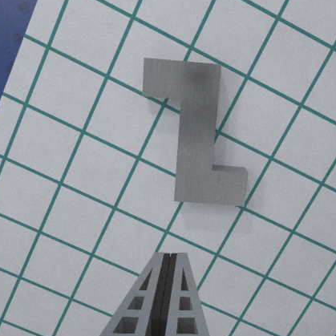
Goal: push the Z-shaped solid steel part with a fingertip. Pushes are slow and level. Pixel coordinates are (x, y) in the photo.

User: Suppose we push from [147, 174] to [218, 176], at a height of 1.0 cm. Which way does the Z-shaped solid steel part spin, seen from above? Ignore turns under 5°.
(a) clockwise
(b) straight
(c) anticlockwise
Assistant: c
